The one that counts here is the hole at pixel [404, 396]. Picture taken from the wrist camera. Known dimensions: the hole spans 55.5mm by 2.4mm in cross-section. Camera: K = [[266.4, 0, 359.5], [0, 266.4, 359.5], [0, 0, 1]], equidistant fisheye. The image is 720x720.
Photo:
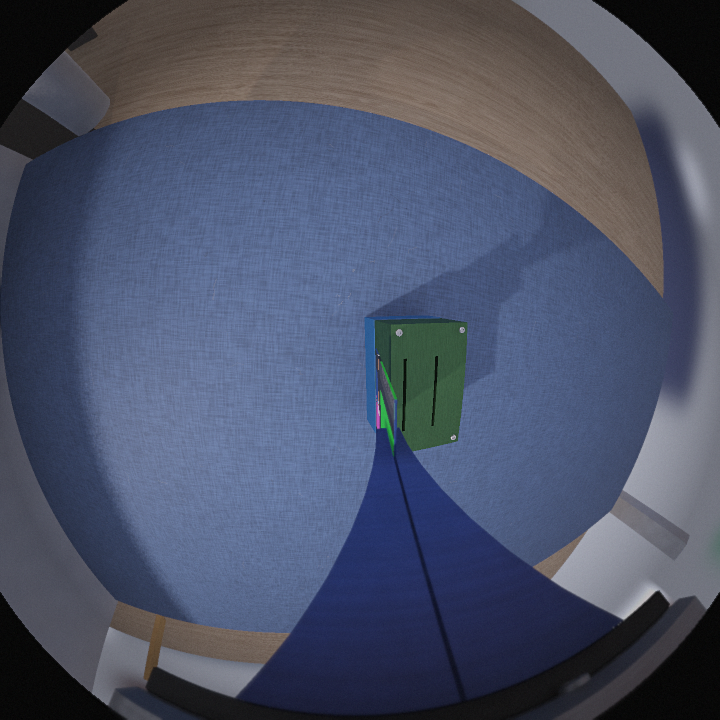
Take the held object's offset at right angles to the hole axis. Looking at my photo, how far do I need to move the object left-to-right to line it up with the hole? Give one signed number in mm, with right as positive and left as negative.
+22 mm
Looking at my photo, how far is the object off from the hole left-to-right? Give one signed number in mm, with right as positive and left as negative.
-22 mm
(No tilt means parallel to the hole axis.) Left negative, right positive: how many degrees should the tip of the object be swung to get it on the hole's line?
-12°
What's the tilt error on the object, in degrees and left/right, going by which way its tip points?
12° right
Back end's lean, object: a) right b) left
b
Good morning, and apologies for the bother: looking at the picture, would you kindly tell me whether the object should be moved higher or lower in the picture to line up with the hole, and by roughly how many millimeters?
Lower, by 10 mm
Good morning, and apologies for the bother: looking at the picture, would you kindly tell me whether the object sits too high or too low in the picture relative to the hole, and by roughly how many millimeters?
Too high, by 10 mm
